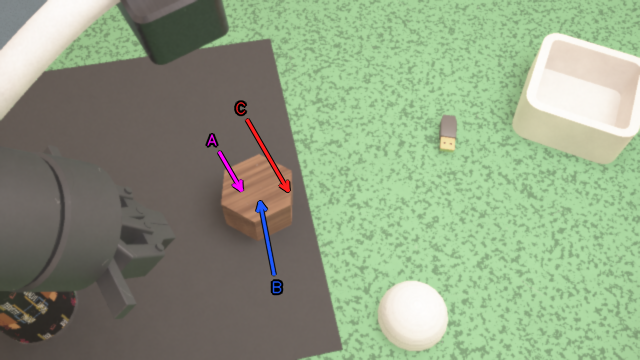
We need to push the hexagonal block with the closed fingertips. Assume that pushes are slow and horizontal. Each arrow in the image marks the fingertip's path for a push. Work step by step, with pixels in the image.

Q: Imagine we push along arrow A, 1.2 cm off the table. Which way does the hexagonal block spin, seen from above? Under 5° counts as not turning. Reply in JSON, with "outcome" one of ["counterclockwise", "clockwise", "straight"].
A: Center of mass: (258, 197)
Path: (219, 152) to (241, 189)
Looking along the push, its line passes 0.8 cm right of the center of mass.
Pushing on the right turns it counterclockwise.
Answer: {"outcome": "counterclockwise"}
